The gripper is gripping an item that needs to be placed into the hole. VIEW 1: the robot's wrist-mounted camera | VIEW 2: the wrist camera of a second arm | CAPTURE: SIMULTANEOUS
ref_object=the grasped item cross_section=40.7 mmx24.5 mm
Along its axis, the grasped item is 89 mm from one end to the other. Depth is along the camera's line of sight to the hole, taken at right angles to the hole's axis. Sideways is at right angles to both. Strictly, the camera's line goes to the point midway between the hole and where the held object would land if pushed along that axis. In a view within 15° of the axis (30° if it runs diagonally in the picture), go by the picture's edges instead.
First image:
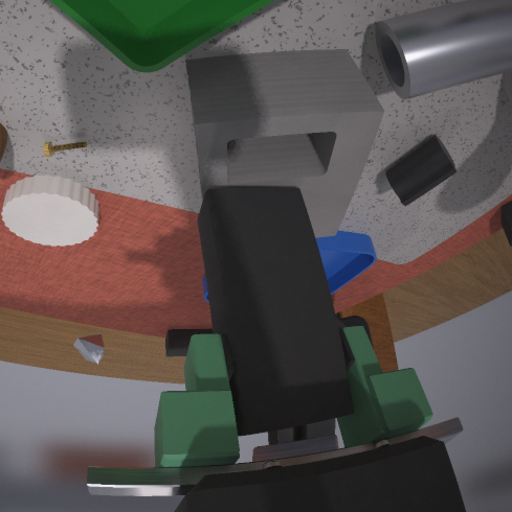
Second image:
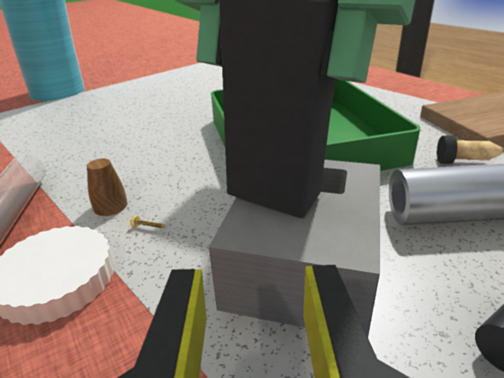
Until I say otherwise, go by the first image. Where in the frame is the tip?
(248, 205)
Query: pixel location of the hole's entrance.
(281, 158)
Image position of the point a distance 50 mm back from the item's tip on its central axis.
(272, 320)
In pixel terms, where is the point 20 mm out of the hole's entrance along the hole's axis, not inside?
(292, 201)
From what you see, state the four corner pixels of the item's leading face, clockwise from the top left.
(206, 188), (301, 187), (282, 219), (196, 222)
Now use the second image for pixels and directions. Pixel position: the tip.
(273, 192)
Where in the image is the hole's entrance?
(306, 177)
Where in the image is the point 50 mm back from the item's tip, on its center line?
(278, 95)
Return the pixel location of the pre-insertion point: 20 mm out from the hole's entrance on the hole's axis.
(307, 143)
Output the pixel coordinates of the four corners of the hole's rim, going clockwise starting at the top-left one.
(273, 162), (347, 169), (344, 194), (262, 185)
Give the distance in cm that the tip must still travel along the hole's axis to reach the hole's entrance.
0.4 cm
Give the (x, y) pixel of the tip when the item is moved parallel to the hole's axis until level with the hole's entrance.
(273, 198)
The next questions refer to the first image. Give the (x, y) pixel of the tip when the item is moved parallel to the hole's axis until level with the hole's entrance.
(246, 198)
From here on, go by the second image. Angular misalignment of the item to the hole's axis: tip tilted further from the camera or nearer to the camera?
further
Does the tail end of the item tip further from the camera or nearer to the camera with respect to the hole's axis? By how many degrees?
nearer, 3 degrees
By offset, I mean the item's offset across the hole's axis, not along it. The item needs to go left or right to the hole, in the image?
Right
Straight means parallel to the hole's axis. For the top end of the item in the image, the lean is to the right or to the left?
right
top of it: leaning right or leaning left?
right
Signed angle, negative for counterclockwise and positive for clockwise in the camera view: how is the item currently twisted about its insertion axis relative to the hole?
13°
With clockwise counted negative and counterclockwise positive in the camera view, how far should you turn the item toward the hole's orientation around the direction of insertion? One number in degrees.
+13°
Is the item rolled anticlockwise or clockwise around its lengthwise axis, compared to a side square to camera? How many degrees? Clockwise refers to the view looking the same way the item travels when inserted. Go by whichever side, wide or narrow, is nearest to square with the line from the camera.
clockwise, 24 degrees
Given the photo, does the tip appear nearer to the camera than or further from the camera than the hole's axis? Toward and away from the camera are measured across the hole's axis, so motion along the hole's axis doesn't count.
nearer
